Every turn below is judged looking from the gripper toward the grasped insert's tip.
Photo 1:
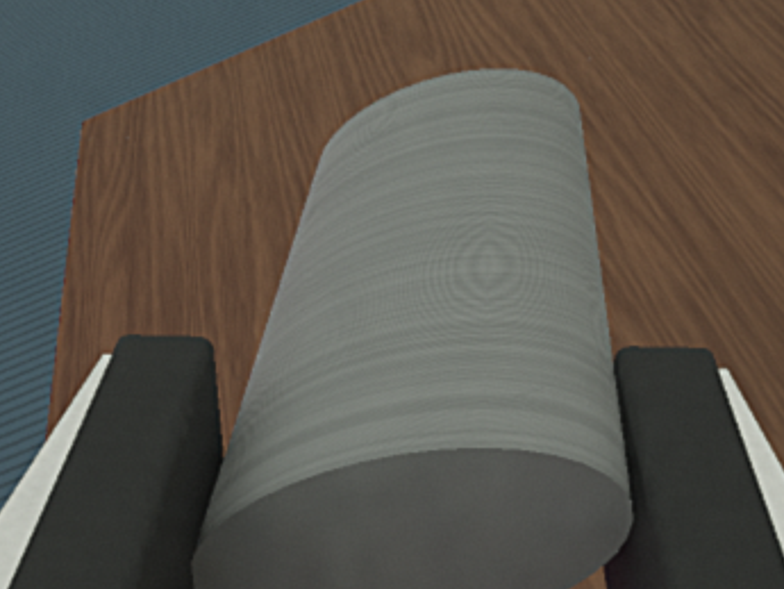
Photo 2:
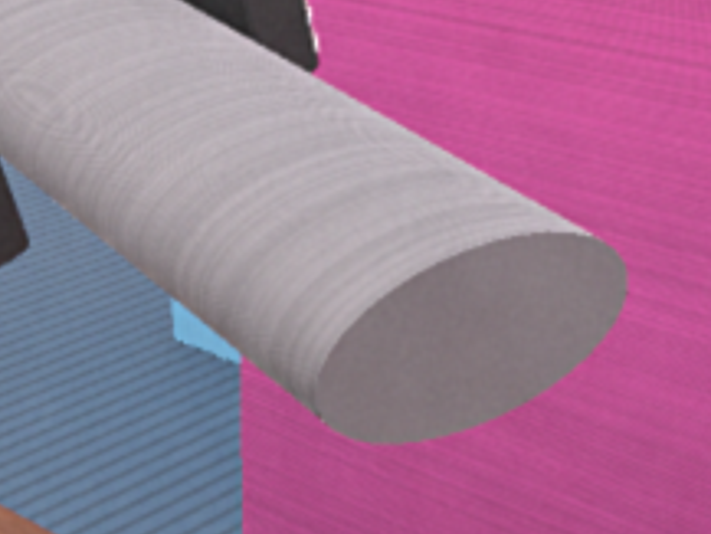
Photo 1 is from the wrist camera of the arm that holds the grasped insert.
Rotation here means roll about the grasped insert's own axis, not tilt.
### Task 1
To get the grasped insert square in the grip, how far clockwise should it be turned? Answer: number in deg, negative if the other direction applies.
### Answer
20
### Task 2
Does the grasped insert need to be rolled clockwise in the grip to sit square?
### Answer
yes
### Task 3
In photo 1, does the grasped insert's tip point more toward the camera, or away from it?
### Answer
away
